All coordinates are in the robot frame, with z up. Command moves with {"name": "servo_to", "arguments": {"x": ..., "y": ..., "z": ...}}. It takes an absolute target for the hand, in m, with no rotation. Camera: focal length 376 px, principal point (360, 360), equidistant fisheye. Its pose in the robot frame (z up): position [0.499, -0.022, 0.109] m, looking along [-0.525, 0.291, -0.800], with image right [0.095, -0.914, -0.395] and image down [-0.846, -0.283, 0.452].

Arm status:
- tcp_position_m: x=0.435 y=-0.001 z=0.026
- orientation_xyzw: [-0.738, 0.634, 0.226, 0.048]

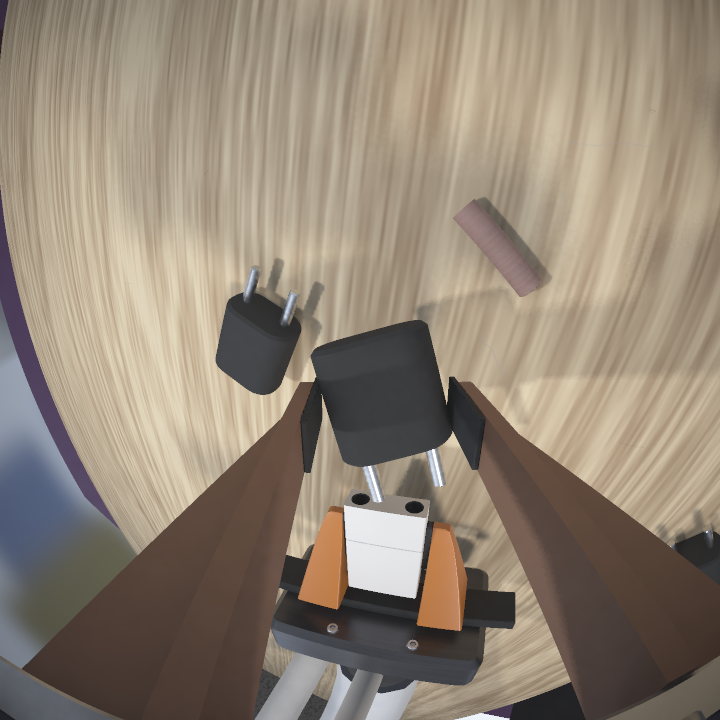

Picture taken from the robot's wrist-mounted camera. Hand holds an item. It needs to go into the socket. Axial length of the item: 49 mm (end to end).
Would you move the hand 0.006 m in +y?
{"name": "servo_to", "arguments": {"x": 0.435, "y": 0.005, "z": 0.026}}
